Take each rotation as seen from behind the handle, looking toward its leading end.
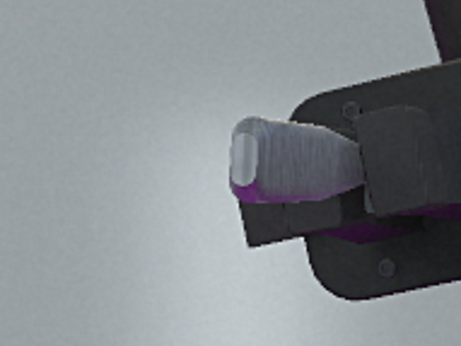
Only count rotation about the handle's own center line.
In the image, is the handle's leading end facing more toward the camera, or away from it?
Toward
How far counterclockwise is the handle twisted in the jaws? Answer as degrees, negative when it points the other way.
16
